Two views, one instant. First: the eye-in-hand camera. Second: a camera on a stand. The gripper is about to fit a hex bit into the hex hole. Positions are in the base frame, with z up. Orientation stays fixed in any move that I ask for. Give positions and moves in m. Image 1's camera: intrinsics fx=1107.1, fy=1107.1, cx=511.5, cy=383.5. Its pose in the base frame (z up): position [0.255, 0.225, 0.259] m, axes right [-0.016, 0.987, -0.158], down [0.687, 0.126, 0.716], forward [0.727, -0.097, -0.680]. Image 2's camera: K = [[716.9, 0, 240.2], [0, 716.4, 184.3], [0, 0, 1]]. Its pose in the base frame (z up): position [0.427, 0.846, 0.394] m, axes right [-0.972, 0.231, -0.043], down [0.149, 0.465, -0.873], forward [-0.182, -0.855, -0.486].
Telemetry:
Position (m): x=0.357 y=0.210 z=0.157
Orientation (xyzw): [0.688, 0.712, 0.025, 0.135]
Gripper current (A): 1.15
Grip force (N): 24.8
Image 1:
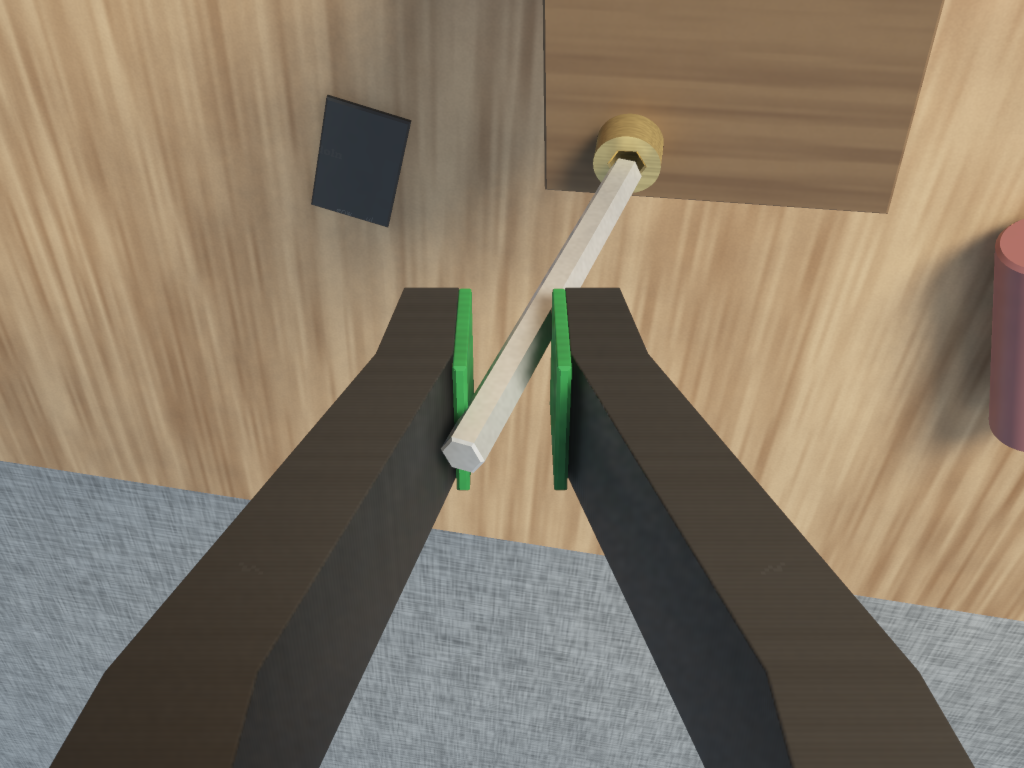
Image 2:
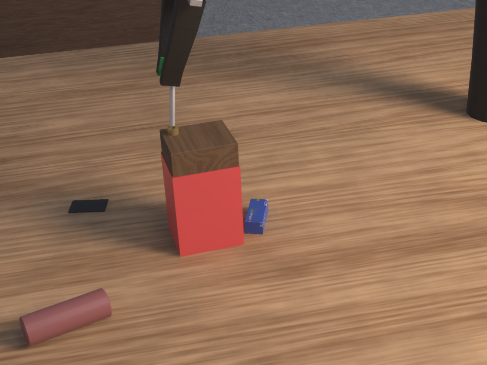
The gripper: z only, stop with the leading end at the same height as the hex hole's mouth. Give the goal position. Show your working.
Now at x=0.357 y=0.210 z=0.157
Move by x=0.000 y=0.000 z=-0.002
x: 0.357 + 0.000 = 0.357
y: 0.210 + 0.000 = 0.210
z: 0.157 - 0.002 = 0.155
Final answer: x=0.357 y=0.210 z=0.155
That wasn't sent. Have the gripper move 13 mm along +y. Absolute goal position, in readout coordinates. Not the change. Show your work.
Now at x=0.357 y=0.210 z=0.157
Move by x=0.000 y=0.013 z=0.000
x: 0.357 + 0.000 = 0.357
y: 0.210 + 0.013 = 0.223
z: 0.157 + 0.000 = 0.157
Final answer: x=0.357 y=0.223 z=0.157
